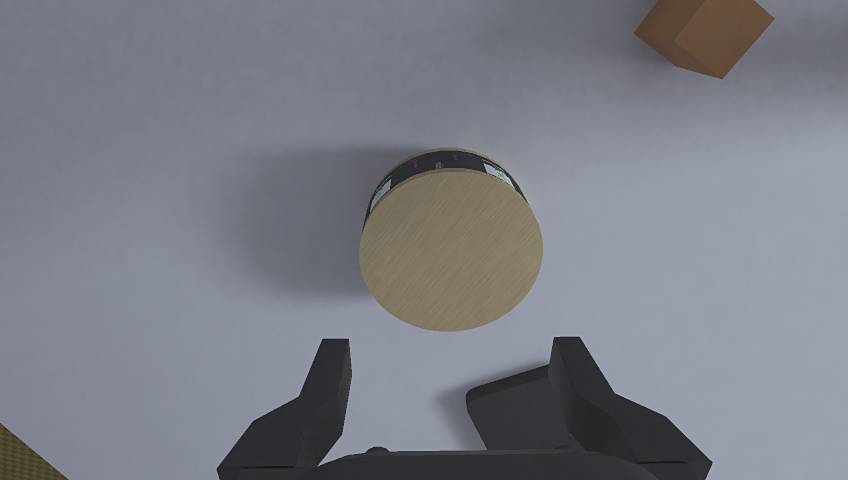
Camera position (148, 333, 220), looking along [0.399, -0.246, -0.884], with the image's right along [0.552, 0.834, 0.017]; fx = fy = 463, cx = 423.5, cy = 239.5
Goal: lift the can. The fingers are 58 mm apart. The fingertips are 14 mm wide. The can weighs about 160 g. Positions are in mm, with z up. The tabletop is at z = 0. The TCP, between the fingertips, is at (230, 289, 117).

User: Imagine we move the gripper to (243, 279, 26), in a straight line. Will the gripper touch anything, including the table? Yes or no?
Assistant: Yes
